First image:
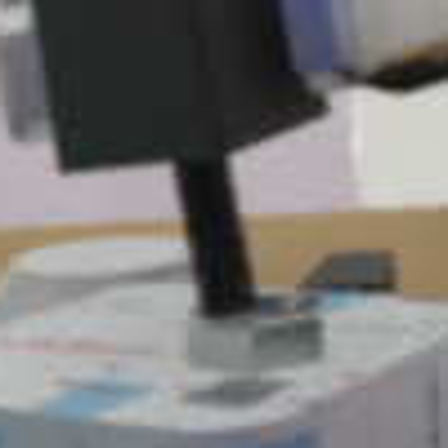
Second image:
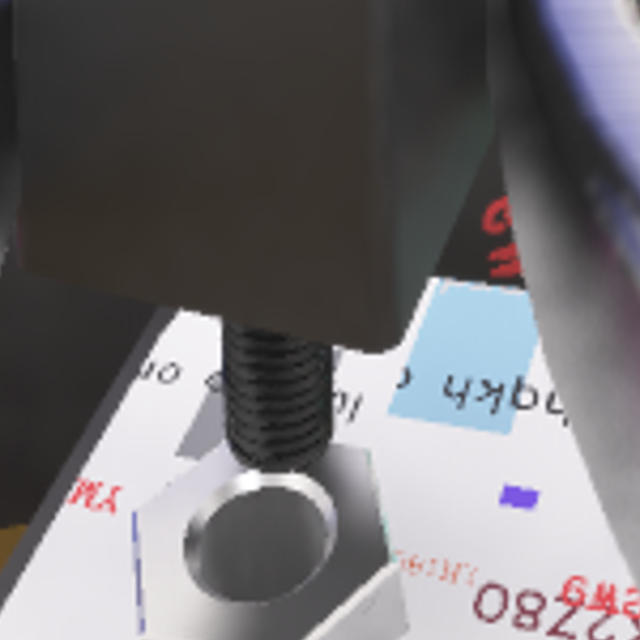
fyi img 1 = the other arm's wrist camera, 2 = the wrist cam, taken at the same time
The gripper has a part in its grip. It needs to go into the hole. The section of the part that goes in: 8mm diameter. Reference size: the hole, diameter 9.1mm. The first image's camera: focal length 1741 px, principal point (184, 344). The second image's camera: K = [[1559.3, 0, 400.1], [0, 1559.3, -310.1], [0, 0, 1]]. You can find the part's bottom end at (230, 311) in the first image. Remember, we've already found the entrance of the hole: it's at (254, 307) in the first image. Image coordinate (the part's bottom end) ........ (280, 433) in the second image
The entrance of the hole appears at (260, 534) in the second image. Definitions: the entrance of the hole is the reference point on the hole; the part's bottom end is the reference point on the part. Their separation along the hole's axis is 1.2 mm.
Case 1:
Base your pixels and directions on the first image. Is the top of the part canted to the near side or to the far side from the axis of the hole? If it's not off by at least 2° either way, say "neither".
neither
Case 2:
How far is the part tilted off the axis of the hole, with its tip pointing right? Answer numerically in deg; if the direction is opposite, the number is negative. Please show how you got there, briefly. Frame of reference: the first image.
Tip at (230, 311)
30 mm back along its center line: (182, 75)
If it were straight, that would be at (212, 70)
The difference has a component of 30.9 px left
At about 8.3 px/mm, that's 30.9 / 8.3 = 3.7 mm
Its top leans asin(3.7 / 30) = 7° that way, so its tip points right
Final answer: 7
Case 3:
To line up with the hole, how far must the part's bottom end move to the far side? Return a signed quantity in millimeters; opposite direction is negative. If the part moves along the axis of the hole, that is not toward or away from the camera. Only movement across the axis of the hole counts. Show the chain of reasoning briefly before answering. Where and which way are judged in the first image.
The first image: tip at (230, 311), hole at (254, 307)
The second image: tip at (280, 433), hole at (260, 534)
Let g be the gap along the axis, d the offset away from the first image's camera, and s the offset to the right in the first image
s ≈ -3.0 mm
In the first image it looks -0.3 mm out along the axis: 0.98 g + 0.22 d = -0.3
In the second image it looks 5.8 mm out along the axis: 0.66 g - 0.75 d - 0.02 s = 5.8
Solving: g = 1.2 mm, d = -6.6 mm
Final answer: 6.6
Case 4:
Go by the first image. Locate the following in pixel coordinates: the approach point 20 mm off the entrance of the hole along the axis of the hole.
(243, 153)
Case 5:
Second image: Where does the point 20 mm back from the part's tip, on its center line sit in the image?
(273, 203)
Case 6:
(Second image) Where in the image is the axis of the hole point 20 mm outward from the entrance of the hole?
(213, 306)
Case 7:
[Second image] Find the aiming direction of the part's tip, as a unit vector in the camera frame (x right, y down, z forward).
[0.00, 0.94, 0.33]
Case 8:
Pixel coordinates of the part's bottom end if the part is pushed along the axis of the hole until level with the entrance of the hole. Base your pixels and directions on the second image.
(282, 446)
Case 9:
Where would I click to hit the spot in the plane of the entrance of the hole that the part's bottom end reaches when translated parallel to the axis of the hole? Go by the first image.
(230, 320)
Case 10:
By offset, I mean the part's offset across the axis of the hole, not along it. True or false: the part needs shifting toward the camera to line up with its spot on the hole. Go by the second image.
True
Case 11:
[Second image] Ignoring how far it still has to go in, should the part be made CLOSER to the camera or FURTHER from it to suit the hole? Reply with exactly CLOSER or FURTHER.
CLOSER
